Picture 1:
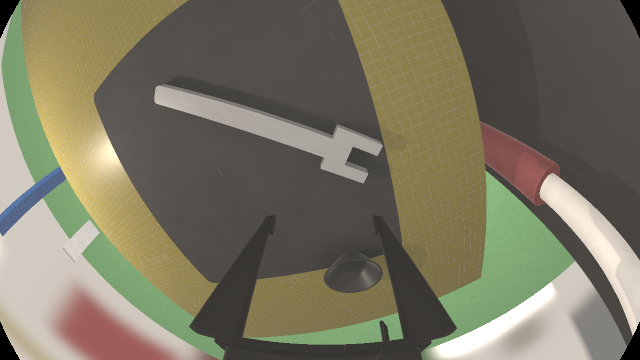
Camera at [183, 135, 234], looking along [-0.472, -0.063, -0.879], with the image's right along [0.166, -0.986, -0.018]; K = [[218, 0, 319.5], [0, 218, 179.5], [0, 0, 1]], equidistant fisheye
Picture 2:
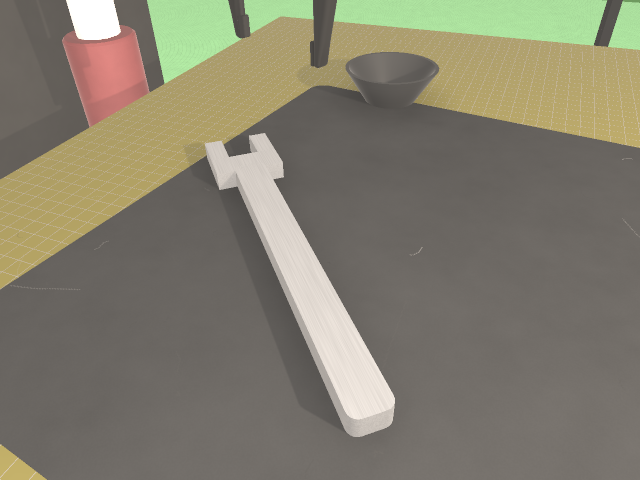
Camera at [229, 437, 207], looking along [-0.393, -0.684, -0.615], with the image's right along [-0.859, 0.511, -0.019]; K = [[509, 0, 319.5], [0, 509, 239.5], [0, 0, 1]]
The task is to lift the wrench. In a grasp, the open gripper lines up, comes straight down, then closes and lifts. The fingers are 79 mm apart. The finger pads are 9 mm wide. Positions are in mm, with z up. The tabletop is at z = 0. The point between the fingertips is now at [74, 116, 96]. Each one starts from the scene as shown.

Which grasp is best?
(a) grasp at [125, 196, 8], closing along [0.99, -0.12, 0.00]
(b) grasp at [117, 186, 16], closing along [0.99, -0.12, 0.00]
(a)

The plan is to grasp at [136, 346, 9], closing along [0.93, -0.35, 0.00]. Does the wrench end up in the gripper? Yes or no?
No

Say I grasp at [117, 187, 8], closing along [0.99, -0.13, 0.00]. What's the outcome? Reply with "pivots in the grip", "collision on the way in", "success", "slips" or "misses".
success

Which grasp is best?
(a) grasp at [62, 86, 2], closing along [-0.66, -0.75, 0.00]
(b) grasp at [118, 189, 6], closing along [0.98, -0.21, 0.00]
(b)

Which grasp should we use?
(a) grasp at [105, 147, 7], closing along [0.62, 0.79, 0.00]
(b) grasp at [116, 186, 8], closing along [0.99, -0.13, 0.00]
(b)

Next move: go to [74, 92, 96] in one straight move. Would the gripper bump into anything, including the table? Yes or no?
No

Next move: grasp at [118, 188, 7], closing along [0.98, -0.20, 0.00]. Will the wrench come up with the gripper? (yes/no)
yes

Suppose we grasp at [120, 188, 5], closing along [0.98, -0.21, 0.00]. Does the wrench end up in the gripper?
Yes
